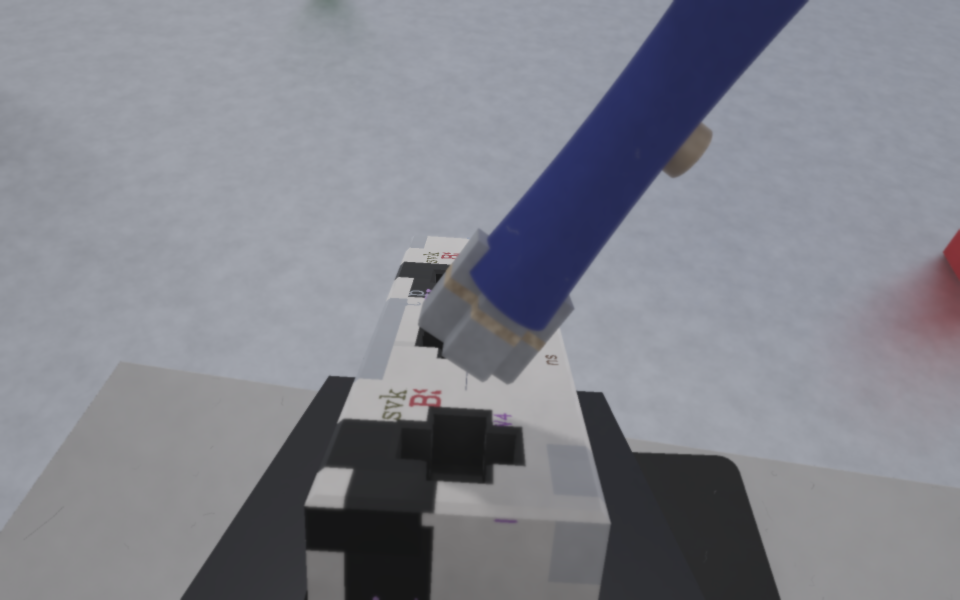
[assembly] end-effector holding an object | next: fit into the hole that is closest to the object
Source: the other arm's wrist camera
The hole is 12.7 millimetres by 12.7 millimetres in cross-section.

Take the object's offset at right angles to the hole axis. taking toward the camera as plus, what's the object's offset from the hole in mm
-2 mm
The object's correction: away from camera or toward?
Toward the camera.
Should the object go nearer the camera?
Yes
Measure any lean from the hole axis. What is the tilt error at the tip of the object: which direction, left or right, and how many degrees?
Left, 33°
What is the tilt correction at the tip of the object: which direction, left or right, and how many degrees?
Right, 33°
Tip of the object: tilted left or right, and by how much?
Left by 33°
